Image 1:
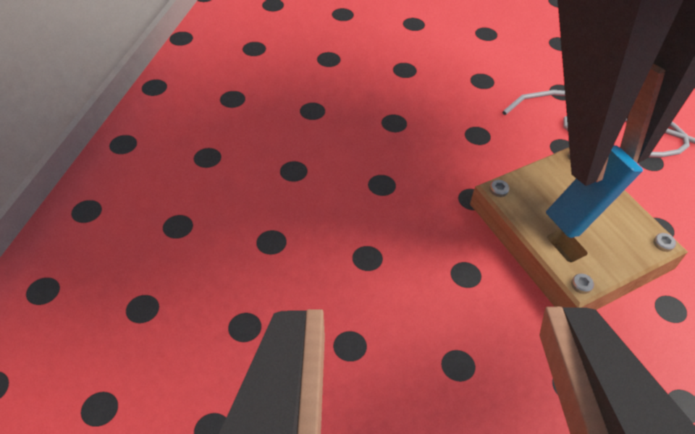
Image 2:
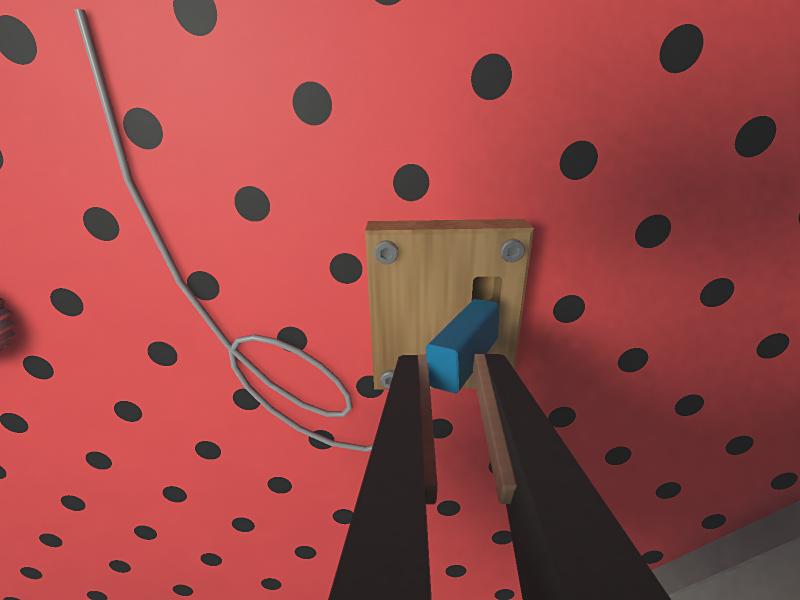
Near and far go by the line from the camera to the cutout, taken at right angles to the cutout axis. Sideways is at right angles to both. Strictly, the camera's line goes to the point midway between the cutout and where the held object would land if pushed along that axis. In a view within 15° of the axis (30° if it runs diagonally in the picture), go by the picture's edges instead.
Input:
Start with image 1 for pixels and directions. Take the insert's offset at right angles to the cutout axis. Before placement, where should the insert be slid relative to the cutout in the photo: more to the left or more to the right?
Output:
It should be slid more to the right.
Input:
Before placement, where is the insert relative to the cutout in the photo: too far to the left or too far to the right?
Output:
It's too far to the left.
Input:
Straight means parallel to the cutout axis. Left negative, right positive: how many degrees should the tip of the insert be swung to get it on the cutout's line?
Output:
16°
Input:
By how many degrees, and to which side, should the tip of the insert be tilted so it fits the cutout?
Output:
16° to the right
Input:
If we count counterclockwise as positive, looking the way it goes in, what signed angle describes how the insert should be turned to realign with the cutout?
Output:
-5°
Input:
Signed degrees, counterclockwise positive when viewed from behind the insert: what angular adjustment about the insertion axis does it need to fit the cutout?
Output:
-5
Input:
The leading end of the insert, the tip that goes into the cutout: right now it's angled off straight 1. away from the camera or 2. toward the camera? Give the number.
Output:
2
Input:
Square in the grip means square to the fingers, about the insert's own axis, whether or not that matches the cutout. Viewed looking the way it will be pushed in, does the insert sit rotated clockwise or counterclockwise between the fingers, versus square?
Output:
counterclockwise
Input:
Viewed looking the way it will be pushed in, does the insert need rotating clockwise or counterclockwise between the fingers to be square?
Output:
clockwise
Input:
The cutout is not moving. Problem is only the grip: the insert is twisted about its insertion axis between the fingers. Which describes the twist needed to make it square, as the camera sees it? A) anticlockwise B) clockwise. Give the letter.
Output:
B
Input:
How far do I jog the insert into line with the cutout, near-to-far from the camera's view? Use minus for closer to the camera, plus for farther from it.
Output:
-3.2 mm
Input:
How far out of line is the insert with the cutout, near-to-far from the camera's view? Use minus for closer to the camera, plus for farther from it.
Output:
+3.2 mm
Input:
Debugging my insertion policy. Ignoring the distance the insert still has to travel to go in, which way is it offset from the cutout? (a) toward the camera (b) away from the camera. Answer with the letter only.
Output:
b
